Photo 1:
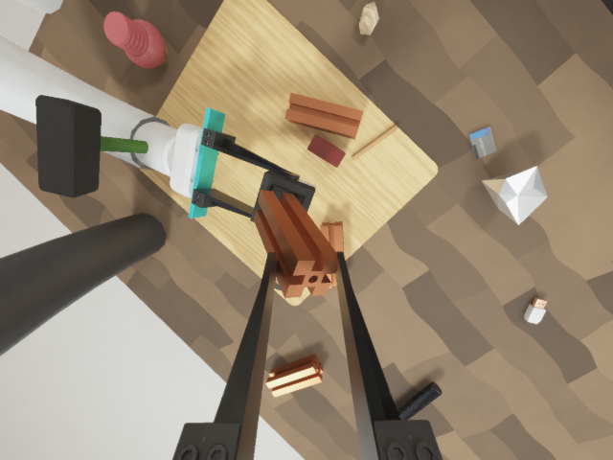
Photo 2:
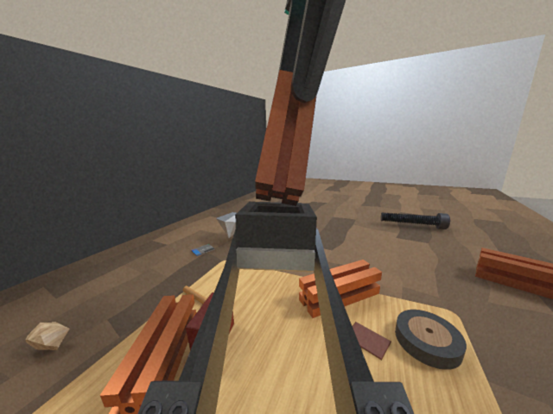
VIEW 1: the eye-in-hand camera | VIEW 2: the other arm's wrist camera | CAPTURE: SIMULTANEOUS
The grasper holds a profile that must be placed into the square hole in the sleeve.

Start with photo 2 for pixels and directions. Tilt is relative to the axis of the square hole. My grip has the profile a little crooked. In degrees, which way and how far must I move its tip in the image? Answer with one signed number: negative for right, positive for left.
-8°
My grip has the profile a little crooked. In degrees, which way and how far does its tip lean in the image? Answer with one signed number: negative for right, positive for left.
8°
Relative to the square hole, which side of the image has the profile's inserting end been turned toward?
Left
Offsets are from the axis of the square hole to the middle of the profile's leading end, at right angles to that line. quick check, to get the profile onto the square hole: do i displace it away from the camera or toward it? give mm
away from the camera, 6.1 mm
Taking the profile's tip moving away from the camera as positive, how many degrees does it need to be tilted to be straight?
29°
